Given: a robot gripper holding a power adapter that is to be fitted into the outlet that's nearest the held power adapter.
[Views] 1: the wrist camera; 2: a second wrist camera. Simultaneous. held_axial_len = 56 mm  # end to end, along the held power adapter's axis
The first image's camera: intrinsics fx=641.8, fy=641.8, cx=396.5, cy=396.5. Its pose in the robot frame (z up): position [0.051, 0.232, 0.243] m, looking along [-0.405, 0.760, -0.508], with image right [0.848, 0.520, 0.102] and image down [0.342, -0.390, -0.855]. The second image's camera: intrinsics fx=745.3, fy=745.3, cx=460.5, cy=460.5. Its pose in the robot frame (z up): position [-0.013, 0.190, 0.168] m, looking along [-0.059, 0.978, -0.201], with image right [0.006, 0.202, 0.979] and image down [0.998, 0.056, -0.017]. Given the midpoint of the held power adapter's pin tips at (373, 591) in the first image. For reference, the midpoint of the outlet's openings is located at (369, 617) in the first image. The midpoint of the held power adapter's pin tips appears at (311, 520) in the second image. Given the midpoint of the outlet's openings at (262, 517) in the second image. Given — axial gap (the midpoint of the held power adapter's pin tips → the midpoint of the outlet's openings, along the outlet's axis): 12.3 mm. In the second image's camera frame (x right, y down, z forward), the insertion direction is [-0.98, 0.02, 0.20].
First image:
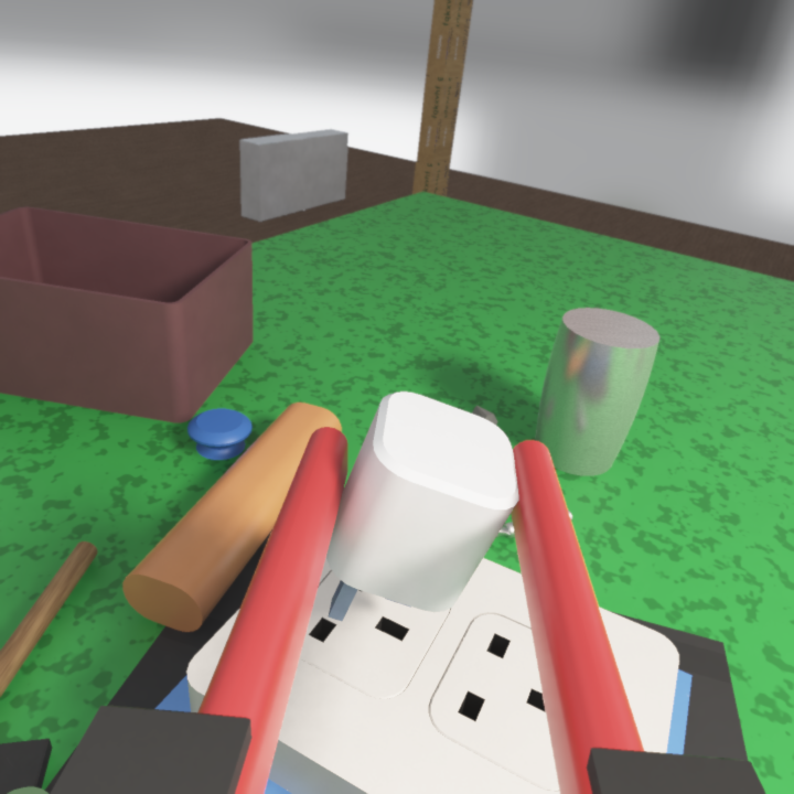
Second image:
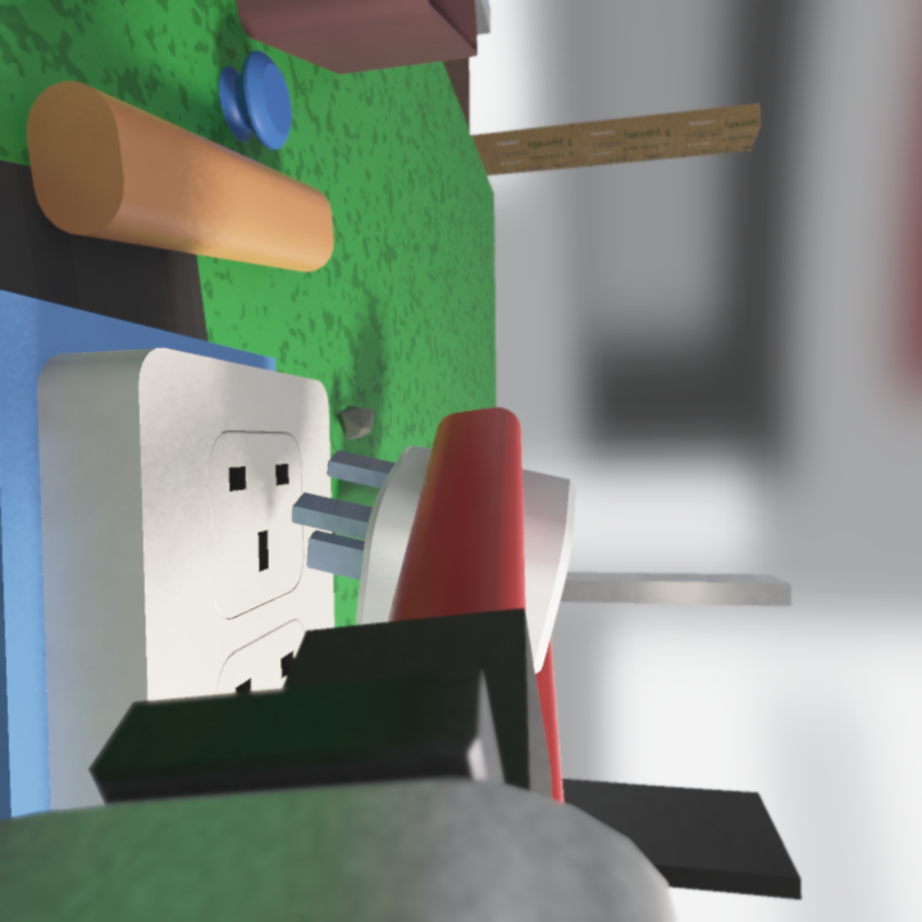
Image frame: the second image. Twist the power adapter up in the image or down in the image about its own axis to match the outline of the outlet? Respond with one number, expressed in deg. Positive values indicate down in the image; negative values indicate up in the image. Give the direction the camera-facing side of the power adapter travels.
-23

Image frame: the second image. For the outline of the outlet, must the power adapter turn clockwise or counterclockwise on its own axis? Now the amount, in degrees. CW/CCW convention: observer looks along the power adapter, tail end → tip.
23° clockwise

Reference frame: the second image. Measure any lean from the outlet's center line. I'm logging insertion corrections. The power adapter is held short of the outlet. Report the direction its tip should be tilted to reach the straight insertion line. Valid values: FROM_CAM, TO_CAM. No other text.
FROM_CAM

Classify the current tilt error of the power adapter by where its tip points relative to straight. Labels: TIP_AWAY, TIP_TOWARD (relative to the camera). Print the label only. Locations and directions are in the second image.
TIP_TOWARD

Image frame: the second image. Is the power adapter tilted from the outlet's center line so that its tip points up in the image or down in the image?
Up

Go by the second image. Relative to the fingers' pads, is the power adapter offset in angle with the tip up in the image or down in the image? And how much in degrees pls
19° up

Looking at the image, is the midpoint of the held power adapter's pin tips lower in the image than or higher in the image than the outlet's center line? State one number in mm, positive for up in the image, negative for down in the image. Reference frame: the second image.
-1
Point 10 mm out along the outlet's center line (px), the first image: (372, 594)
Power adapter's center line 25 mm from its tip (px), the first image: (404, 530)
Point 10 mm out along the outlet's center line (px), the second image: (303, 517)
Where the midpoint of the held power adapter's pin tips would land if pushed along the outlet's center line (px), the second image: (260, 520)
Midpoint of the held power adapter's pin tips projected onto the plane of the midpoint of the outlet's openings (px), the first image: (370, 620)
